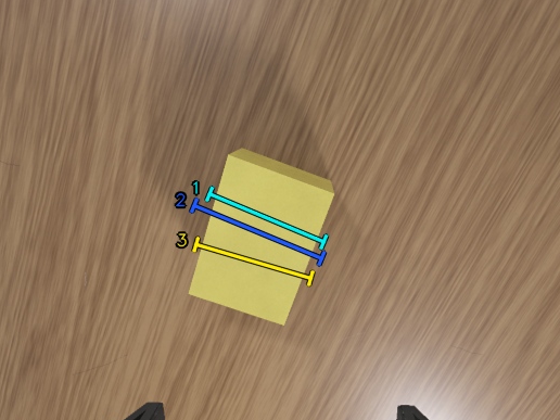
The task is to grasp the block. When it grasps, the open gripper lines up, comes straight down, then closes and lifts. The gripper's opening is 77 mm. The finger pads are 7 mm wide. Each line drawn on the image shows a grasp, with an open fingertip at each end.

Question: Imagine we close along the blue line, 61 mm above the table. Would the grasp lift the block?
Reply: No
